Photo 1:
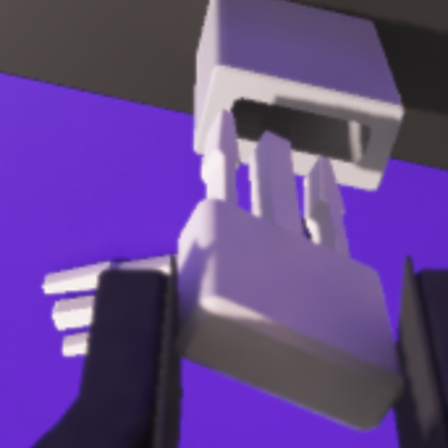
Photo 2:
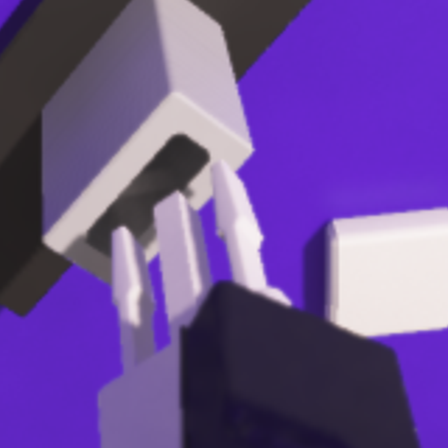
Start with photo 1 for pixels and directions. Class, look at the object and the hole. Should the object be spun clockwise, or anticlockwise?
anticlockwise
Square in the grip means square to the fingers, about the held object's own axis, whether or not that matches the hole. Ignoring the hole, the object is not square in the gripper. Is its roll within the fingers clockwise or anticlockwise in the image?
Clockwise
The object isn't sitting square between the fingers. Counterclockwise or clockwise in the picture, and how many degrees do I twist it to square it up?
Counterclockwise, 28°
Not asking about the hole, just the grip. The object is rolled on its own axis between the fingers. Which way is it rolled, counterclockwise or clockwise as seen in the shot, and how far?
Clockwise, 28°
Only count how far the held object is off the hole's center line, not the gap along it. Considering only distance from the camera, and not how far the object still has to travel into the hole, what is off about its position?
It is too close to the camera
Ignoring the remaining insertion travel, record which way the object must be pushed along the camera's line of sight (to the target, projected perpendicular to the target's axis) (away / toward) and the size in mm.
Away, 2 mm
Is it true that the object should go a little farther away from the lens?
Yes
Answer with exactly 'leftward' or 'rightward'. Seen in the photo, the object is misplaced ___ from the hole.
leftward
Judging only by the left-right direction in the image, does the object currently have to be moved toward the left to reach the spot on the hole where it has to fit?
No
